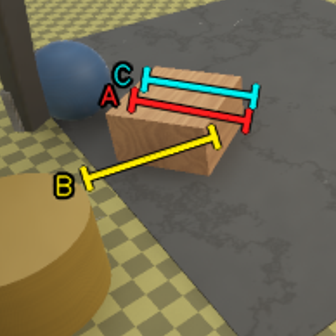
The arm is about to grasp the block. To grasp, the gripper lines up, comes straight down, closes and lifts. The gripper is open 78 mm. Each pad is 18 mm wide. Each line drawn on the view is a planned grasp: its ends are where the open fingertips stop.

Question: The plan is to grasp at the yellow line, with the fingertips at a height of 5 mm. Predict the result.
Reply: A finger hits the block on the way in.
